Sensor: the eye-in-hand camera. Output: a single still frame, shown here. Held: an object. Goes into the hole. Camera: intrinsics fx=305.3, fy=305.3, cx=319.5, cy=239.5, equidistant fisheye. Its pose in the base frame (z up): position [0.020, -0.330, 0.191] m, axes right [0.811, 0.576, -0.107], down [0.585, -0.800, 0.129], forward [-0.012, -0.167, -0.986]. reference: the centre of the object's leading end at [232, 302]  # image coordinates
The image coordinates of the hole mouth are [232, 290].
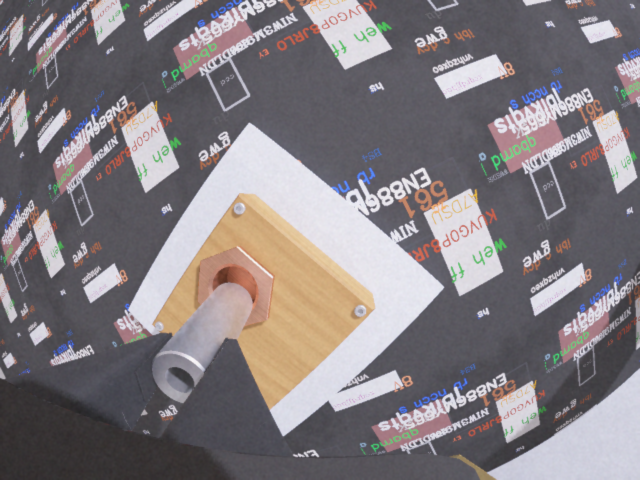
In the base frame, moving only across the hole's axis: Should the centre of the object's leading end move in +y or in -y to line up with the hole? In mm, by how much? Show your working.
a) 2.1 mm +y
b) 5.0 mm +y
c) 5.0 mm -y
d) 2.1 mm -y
Move right ≈ -2.1 mm, along [0.82, 0.58, 0.00]
Move down in the image ≈ -4.1 mm, along [0.58, -0.82, 0.00]
y: -2.1 × 0.58 + -4.1 × -0.82 = 2.1 mm
Answer: a

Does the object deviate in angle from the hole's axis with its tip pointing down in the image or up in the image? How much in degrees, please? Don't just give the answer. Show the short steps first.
Tip at [232, 302]
50 mm back along its center line: [195, 356]
If it were straight, that would be at [180, 347]
The difference has a component of 7.3 px down in the image
At about 2.55 px/mm, that's 7.3 / 2.55 = 2.9 mm
Its tail end leans asin(2.9 / 50) = 3° that way, so its tip points up in the image
Answer: 3° up

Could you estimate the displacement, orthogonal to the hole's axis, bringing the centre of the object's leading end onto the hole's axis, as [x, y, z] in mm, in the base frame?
[-4.0, 2.1, 0.0]

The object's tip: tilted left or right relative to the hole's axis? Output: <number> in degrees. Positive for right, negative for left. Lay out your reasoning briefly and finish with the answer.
Tip at [232, 302]
50 mm back along its center line: [195, 356]
If it were straight, that would be at [180, 347]
The difference has a component of 13.9 px right
At about 2.47 px/mm, that's 13.9 / 2.47 = 5.6 mm
Its tail end leans asin(5.6 / 50) = 6° that way, so its tip points left
Answer: -6

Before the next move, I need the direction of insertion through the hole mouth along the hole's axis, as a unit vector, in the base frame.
[0.00, 0.00, -1.00]

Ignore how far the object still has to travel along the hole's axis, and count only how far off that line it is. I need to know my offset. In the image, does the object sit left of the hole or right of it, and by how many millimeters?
Right of it, 2.1 mm

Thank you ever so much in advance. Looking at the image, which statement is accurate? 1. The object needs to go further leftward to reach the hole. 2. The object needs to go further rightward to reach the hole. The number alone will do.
1

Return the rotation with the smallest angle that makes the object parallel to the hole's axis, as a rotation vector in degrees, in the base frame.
[1, -7, 0]

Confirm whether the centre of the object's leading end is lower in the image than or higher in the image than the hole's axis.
lower

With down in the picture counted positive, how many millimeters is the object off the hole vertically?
4.1 mm

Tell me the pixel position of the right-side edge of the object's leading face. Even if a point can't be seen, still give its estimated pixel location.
[252, 303]

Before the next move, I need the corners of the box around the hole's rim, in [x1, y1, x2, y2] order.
[211, 267, 255, 313]

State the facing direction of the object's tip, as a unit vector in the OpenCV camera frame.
[-0.01, -0.19, 0.98]

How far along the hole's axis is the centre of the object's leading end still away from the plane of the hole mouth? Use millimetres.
6.6 mm

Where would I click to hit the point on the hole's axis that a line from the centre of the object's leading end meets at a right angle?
[227, 294]

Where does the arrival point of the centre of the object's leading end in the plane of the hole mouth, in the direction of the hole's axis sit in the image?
[236, 298]
